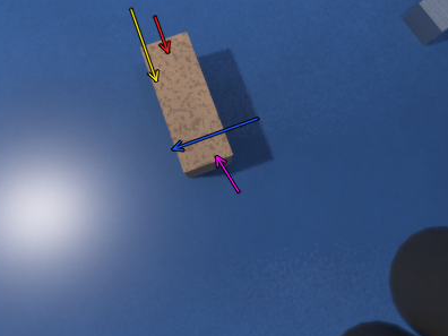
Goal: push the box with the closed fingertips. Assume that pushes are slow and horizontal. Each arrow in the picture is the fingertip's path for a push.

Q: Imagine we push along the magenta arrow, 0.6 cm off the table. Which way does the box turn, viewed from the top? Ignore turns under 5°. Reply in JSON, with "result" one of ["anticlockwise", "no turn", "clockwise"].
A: {"result": "no turn"}

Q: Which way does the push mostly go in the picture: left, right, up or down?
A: up
